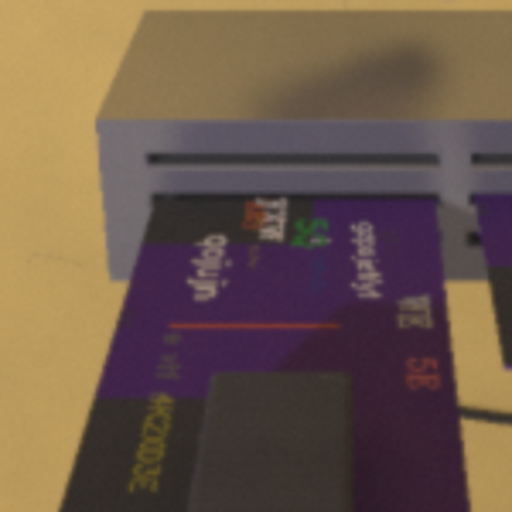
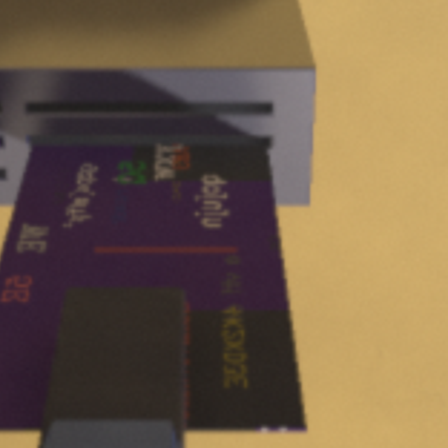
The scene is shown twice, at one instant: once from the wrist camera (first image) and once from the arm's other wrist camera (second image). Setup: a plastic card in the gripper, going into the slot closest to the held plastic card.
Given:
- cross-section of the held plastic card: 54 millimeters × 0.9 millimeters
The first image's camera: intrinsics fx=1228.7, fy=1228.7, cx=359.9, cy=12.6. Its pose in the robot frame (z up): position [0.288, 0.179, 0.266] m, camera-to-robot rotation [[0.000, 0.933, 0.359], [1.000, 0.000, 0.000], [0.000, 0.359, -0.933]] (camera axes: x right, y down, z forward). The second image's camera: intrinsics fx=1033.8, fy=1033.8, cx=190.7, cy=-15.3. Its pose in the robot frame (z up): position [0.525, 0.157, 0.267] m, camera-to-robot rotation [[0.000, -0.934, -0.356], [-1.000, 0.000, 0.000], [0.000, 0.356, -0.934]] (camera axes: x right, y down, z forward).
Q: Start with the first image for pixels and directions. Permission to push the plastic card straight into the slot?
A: Yes. It's lined up and straight, so slide it straight in.
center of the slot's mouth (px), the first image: (295, 200)
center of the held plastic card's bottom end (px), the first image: (295, 201)
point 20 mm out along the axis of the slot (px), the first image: (289, 257)
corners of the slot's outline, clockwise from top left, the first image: (150, 194), (439, 194), (439, 206), (151, 206)
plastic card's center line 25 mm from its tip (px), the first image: (288, 274)
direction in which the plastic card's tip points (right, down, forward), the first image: [0.00, -0.36, 0.93]
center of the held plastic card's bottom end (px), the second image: (149, 146)
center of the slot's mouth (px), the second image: (150, 142)
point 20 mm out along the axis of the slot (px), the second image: (146, 189)
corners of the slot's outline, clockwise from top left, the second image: (28, 137), (271, 137), (271, 147), (29, 147)
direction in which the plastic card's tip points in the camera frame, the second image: [0.00, -0.35, 0.94]
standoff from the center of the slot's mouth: 1.3 mm
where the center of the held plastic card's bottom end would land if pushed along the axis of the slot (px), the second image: (149, 144)
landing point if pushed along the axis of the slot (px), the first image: (295, 198)
